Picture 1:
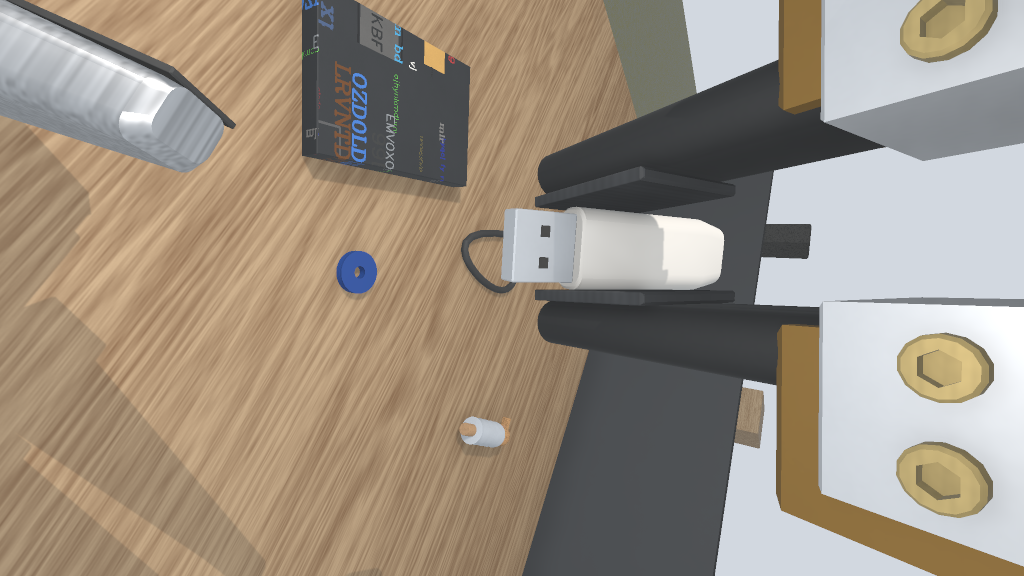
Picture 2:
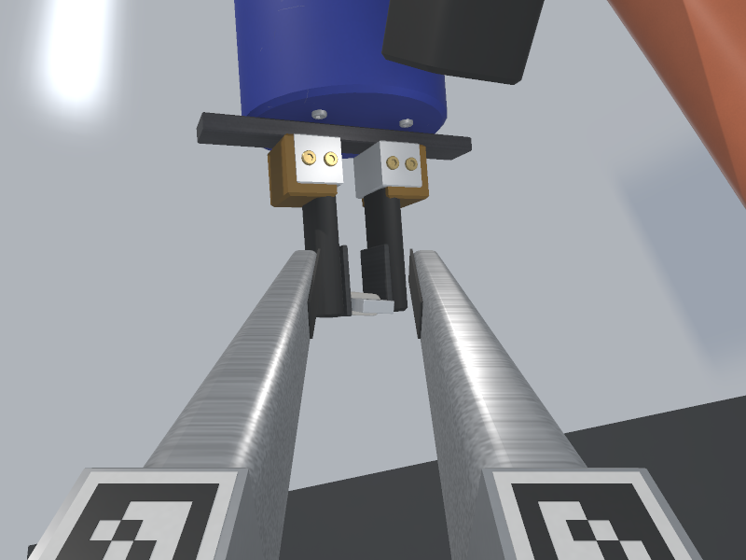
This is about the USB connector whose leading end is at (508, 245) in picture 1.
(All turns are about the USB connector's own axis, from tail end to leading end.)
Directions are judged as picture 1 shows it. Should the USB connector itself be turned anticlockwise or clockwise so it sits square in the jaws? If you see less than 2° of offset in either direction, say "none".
Anticlockwise

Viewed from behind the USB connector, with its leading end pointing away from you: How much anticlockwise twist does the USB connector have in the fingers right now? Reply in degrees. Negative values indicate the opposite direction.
6.4
